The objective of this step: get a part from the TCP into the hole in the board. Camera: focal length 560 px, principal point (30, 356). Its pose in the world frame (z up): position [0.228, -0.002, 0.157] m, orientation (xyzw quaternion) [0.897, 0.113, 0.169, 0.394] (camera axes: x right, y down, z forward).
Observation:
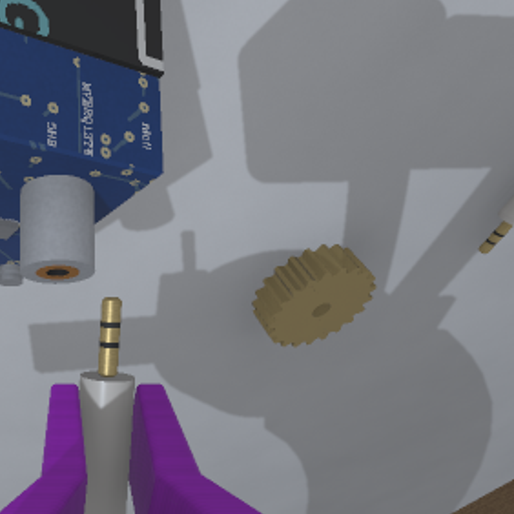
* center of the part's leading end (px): (112, 297)
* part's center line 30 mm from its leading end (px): (102, 461)
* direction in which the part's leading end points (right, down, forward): [0.04, -0.99, -0.16]
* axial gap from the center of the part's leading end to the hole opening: 4.4 mm
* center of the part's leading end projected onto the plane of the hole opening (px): (111, 273)
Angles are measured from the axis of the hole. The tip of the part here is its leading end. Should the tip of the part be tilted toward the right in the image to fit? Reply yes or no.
no
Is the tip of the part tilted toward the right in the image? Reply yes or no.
yes
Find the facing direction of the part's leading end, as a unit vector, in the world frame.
[-0.10, 0.78, -0.62]
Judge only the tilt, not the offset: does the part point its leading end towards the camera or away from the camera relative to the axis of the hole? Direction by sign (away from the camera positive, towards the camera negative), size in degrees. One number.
-19
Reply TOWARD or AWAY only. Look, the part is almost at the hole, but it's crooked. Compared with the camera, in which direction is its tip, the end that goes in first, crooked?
TOWARD
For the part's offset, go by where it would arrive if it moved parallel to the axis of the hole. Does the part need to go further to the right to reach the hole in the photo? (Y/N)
N
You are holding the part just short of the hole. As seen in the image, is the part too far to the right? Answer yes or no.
Yes
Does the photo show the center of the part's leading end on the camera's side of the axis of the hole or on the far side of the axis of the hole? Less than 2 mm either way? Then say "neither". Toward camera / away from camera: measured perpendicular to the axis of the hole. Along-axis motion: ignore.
neither
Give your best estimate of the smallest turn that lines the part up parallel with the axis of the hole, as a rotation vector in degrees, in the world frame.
[-19, -5, -3]
